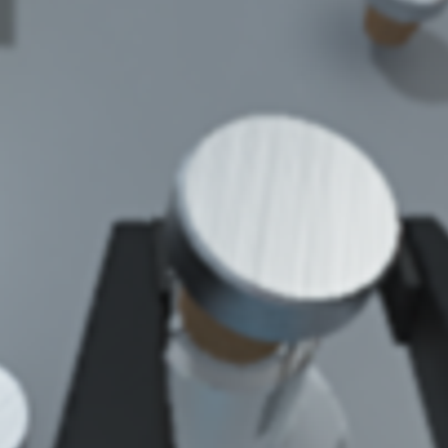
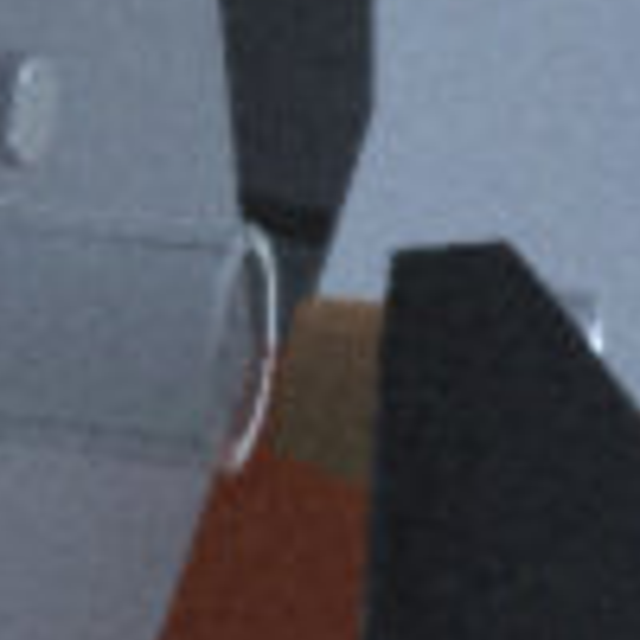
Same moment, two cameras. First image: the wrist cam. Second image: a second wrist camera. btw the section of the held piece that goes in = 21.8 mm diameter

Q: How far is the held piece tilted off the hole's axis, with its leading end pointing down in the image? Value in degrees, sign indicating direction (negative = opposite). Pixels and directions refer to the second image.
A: -7

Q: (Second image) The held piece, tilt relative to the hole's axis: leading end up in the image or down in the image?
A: Up

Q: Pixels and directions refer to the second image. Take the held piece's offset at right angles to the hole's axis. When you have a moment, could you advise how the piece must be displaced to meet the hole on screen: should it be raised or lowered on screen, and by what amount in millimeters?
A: Raised, 2.0 mm

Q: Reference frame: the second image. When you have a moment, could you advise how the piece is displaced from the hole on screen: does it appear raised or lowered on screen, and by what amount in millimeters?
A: Lowered, 2.0 mm

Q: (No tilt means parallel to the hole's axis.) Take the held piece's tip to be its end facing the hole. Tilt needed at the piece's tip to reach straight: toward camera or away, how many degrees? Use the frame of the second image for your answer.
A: Away, 6°

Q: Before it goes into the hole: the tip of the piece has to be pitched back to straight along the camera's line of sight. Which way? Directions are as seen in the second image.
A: Away from the lens

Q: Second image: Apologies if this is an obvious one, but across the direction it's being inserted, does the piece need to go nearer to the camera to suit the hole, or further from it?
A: further

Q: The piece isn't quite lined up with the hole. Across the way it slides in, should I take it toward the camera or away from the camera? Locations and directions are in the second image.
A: away
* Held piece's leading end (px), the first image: [232, 313]
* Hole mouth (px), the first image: [233, 308]
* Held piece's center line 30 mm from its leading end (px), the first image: [290, 204]
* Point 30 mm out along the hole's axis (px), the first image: [254, 204]
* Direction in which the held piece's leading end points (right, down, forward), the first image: [-0.15, 0.60, 0.78]
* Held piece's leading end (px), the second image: [290, 372]
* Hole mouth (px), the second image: [244, 349]
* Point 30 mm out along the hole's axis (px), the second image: [514, 379]
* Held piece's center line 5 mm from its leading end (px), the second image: [335, 382]
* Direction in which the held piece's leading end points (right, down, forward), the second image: [-0.96, -0.21, 0.20]
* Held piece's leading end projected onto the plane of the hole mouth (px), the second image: [233, 365]
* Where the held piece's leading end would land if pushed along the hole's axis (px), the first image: [228, 333]
